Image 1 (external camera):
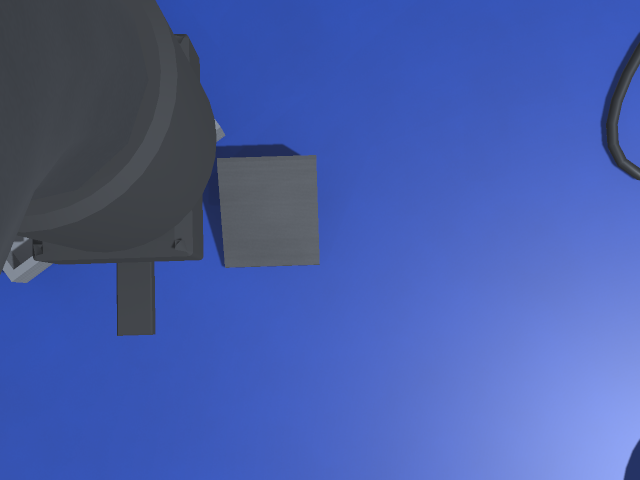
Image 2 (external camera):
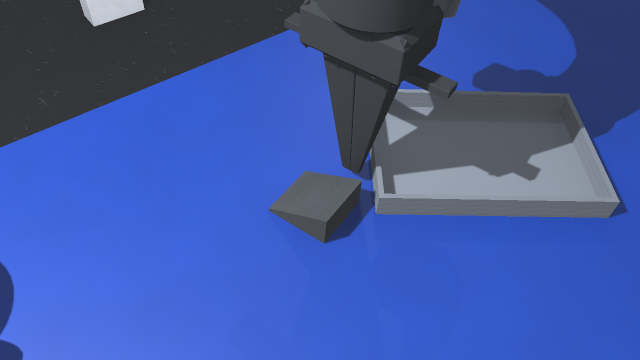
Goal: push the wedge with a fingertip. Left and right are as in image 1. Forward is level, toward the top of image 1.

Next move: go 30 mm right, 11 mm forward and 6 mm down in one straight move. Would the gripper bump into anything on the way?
Yes
